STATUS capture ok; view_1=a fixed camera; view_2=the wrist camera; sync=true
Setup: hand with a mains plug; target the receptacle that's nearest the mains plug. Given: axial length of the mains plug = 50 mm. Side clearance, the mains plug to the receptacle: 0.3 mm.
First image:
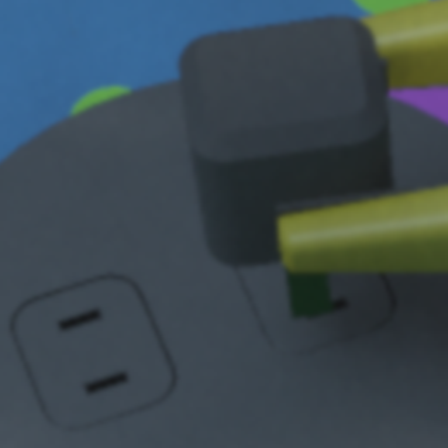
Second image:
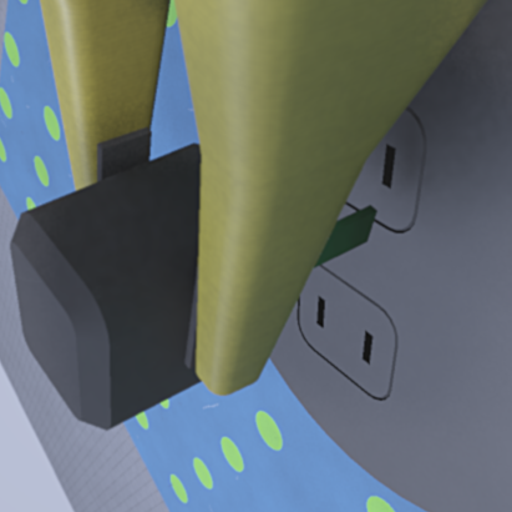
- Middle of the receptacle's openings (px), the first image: [312, 277]
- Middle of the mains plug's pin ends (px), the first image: [306, 279]
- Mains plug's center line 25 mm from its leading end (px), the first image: [294, 182]
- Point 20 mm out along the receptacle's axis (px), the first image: [305, 199]
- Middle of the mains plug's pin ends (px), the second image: [342, 197]
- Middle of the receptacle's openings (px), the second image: [359, 151]
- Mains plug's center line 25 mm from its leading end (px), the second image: [206, 260]
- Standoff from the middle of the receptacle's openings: 8 mm
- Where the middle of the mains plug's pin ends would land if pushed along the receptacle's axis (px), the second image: [383, 180]
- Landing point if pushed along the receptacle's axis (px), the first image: [309, 310]
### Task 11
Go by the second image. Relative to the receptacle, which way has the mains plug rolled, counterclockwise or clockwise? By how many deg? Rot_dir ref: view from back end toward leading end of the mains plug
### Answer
Clockwise, 13°
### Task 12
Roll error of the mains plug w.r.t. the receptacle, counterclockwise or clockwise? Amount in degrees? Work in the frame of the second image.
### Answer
Clockwise, 13°
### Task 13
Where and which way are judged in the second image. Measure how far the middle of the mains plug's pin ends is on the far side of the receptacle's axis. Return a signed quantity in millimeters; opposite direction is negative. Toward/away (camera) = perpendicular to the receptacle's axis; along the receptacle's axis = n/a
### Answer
-3
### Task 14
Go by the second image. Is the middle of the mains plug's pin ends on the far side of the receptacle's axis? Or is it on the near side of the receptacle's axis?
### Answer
Near side
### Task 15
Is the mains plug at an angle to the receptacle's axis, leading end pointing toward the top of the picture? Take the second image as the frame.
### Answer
Yes
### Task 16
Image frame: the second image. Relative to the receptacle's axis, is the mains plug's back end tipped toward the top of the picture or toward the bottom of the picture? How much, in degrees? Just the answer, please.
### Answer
Down, 2°
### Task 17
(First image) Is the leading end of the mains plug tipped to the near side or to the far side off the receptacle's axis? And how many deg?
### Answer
Far side, 1°
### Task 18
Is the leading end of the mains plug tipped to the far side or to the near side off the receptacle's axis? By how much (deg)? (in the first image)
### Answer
Far side, 1°
